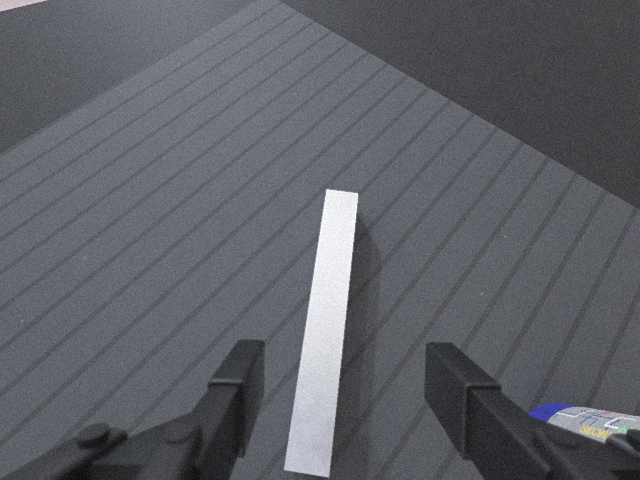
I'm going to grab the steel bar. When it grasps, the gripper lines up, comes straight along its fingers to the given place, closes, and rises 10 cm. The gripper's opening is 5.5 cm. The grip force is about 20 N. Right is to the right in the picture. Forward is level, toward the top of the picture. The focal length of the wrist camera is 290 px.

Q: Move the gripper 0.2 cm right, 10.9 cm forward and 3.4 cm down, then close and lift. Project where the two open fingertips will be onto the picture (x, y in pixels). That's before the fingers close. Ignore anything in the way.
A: (290, 167) and (382, 169)

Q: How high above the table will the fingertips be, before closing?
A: 3.2 cm

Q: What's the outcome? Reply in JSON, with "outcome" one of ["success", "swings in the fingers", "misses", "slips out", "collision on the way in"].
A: {"outcome": "misses"}
